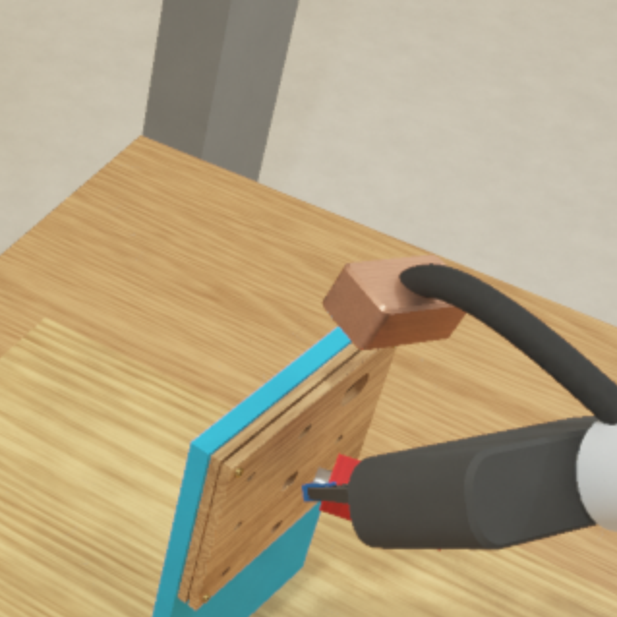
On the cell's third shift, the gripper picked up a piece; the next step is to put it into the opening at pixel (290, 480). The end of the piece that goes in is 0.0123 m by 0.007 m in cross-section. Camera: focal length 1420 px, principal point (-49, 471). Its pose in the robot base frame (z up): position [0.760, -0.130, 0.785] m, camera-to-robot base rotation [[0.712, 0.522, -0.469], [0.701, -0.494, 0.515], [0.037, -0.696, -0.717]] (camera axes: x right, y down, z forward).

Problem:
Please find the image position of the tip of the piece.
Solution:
(314, 477)
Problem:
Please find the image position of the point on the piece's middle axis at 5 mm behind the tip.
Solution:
(325, 480)
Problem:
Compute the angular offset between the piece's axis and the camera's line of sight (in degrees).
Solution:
89°
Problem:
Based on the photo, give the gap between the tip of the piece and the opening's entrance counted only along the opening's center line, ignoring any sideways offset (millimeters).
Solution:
12.8 mm
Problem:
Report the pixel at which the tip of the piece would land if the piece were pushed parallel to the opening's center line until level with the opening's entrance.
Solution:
(292, 463)
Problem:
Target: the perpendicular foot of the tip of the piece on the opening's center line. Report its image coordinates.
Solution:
(312, 495)
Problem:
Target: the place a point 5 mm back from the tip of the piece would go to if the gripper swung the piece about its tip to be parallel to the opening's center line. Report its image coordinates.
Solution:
(323, 483)
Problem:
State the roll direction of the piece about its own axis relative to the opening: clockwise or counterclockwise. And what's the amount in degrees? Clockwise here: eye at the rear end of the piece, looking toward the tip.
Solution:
Hard to tell from this view: somewhere between 26° clockwise and 8° counterclockwise. A closer look or another angle would help.
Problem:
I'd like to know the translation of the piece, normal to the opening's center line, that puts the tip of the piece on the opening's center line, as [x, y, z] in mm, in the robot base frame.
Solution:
[0.0, 3.8, -14.7]
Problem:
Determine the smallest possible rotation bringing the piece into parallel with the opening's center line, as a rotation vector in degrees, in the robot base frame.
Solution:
[0, 0, -21]
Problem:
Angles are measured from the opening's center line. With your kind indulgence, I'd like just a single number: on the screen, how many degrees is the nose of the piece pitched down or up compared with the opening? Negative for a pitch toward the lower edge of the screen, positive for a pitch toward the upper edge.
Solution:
-15°
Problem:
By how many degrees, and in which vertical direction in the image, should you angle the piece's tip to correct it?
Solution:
15° up
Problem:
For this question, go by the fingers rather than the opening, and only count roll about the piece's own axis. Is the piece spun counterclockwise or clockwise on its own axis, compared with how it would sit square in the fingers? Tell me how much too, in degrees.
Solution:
Can't tell exactly from this view: somewhere between 9° clockwise and 25° counterclockwise. A closer look or another angle would help.
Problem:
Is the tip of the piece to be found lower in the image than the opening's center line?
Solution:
no
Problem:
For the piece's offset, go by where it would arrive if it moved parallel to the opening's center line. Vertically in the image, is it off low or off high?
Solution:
High
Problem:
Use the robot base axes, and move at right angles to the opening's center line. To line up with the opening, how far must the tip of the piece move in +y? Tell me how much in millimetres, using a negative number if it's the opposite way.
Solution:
3.8
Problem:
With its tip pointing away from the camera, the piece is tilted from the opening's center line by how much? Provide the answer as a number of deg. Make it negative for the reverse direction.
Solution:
-15
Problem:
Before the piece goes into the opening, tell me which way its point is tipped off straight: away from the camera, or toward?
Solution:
Toward
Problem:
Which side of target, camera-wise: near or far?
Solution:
Near.
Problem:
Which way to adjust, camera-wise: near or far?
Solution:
Far.
